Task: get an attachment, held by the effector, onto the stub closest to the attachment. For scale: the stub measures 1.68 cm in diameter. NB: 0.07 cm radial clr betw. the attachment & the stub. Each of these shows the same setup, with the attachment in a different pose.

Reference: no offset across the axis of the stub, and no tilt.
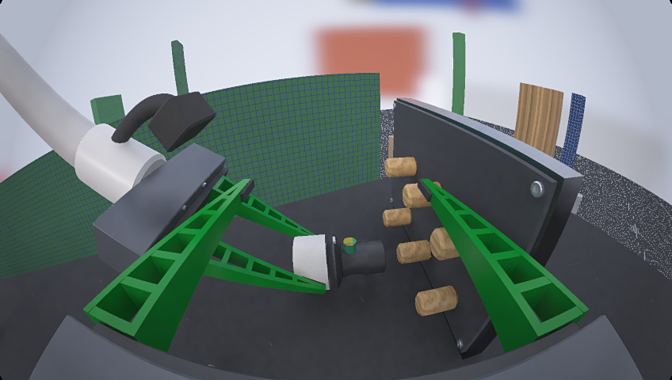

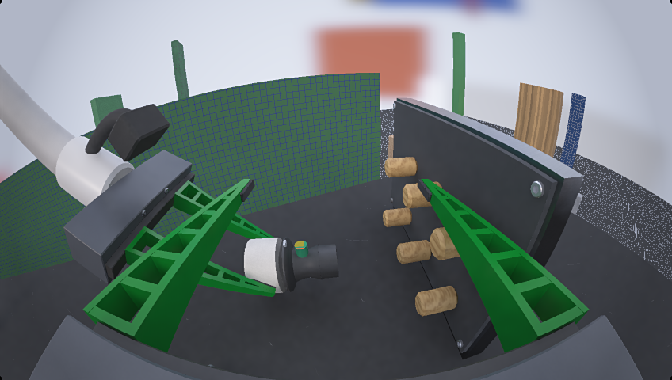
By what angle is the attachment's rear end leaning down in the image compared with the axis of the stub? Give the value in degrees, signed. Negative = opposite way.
1
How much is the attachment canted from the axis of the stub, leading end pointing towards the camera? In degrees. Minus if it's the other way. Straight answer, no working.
-1
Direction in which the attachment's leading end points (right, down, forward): [0.99, -0.09, 0.04]

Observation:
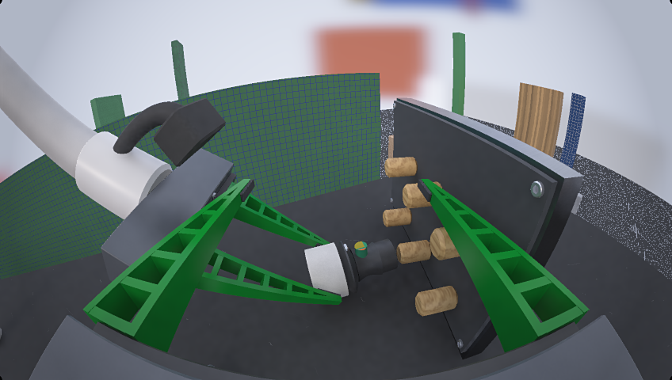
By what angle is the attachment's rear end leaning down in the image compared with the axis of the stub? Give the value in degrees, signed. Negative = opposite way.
10
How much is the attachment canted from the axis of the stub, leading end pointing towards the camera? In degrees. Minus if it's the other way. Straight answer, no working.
-4
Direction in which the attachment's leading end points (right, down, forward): [0.96, -0.23, 0.14]

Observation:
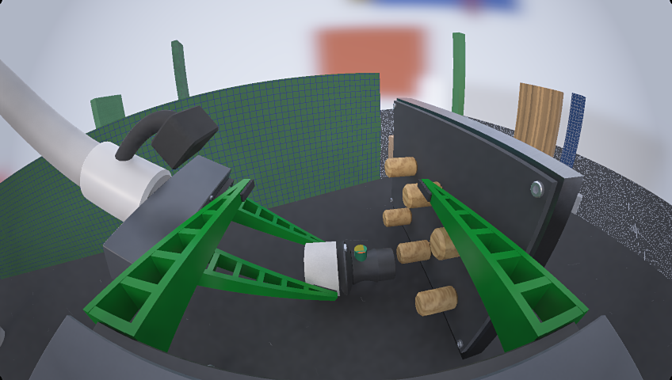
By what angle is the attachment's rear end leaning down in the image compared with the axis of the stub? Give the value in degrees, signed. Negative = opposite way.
-1
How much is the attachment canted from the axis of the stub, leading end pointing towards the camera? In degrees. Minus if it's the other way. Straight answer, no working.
1
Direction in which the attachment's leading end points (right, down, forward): [1.00, -0.07, 0.01]

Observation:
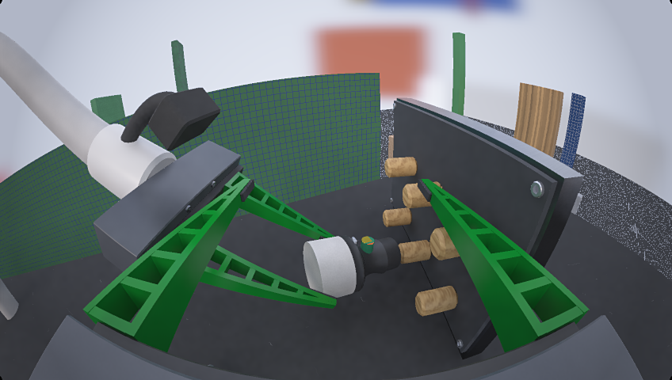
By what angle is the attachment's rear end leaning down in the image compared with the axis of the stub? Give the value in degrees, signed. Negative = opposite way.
7
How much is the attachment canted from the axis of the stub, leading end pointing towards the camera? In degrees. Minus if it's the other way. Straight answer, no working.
-19
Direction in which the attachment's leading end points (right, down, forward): [0.92, -0.10, 0.38]
